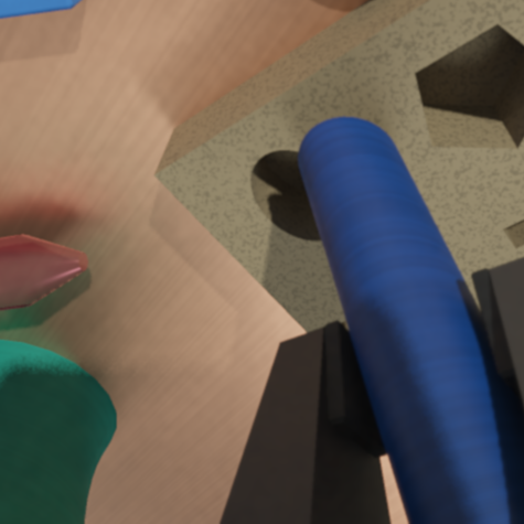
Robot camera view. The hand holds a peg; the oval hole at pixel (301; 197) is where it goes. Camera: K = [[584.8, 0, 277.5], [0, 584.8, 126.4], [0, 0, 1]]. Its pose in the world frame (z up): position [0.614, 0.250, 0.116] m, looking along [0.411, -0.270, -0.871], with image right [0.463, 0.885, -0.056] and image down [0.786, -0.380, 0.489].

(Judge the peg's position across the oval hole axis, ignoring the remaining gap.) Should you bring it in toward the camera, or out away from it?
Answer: Out away from it

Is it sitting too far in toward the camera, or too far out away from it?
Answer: Too far in toward the camera

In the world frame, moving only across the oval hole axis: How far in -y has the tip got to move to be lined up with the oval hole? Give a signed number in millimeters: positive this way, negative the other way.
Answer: 13.6

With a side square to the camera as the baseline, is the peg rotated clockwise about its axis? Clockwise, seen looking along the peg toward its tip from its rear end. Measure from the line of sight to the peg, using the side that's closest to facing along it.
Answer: no

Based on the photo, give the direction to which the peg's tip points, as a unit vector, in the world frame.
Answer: [-0.26, -0.13, -0.96]

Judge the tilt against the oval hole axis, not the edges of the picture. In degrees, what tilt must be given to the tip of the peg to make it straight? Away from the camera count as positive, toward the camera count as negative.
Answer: +11°

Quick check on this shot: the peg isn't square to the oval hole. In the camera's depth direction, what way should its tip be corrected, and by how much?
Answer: Away from the camera, 11°

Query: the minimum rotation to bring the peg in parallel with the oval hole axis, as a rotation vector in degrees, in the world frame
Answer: [7, -15, 0]

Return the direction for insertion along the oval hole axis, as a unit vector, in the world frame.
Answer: [0.00, 0.00, -1.00]

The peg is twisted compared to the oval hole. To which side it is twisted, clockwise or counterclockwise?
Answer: Clockwise

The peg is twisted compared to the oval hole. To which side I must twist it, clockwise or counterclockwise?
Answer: Counterclockwise

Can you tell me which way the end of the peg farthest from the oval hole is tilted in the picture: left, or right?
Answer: Right

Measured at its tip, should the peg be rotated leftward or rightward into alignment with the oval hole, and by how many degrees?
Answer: Rightward, 13°
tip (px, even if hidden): x=349, y=160
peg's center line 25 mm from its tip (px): x=394, y=271
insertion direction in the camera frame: [0.06, -0.49, 0.87]
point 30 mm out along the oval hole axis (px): x=297, y=309
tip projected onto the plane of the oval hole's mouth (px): x=348, y=145
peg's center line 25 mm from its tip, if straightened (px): x=357, y=252
